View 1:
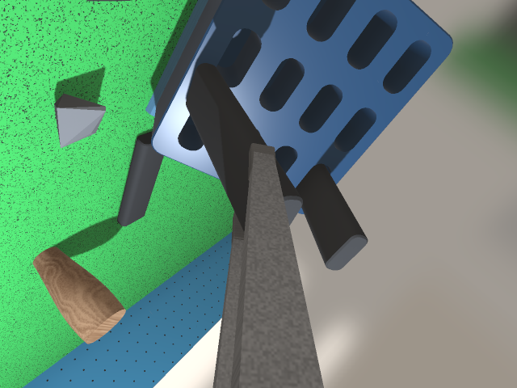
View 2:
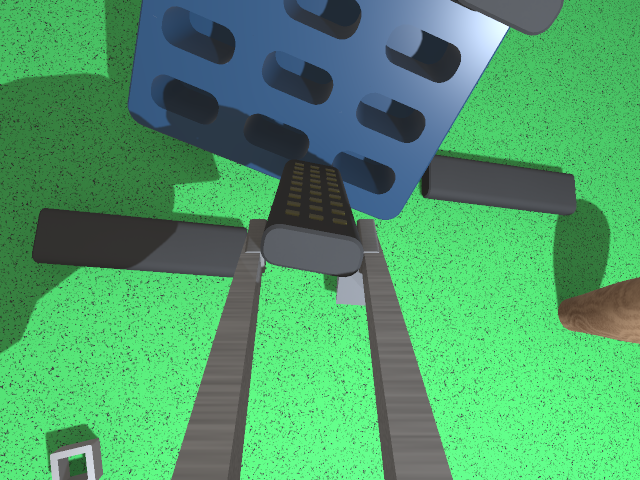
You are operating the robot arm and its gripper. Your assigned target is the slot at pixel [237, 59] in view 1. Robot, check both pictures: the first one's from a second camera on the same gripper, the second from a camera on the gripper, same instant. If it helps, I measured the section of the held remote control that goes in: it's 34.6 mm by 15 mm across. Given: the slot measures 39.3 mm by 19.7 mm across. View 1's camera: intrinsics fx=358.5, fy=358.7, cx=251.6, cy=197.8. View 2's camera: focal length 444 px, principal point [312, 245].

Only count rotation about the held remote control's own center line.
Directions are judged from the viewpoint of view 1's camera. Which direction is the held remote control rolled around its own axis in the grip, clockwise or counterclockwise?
clockwise

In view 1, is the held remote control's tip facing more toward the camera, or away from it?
away
